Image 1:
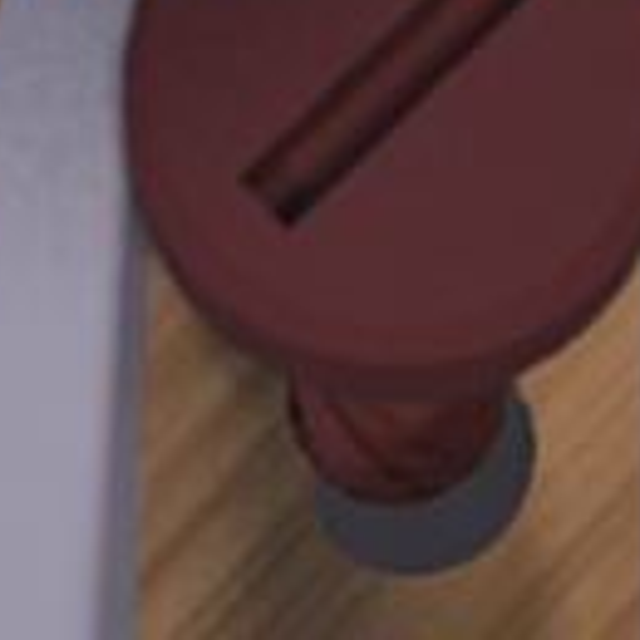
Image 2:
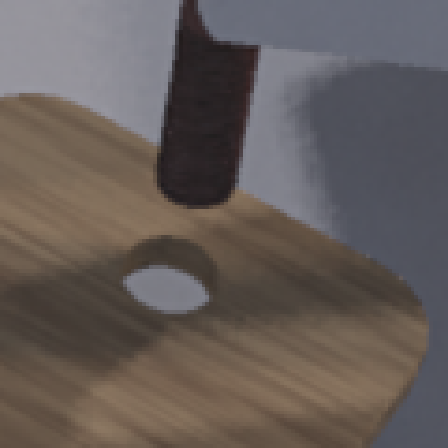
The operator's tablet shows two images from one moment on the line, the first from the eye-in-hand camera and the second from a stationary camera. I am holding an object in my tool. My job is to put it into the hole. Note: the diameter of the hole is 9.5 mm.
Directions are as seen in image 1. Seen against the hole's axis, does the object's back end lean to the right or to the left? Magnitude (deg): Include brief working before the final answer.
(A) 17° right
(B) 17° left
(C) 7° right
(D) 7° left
Tip at (396,397)
30 mm back along its center line: (401,175)
If it were straight, that would be at (275,176)
The difference has a component of 124.4 px to the right
At about 34.04 px/mm, that's 124.4 / 34.04 = 3.7 mm
Its back end leans asin(3.7 / 30) = 7° that way, so its tip points to the left
Final answer: C
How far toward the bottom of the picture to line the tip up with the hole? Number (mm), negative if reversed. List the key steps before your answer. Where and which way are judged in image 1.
Tip at (396,397), hole at (415,449)
Gap along the axis ≈ 12.6 mm
Pushed straight in, it lands at (434,467)
Its miss has a component of 18.6 px toward the bottom of the picture
Scale that way ≈ 26.47 px/mm
Offset = 18.6 / 26.47 = 0.7 mm
Final answer: -0.7
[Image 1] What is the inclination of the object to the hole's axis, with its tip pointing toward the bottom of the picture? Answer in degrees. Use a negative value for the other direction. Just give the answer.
0
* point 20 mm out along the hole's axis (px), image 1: (350,331)
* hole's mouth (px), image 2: (170,273)
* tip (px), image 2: (195,183)
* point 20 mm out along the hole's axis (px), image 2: (201,138)
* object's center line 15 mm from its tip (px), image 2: (215,61)
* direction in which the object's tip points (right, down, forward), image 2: [-0.02, 0.63, 0.77]
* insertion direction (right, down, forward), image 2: [-0.04, 0.53, 0.84]
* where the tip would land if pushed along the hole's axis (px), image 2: (175,266)
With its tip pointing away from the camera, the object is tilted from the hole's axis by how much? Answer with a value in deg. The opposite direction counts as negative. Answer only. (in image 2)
-6
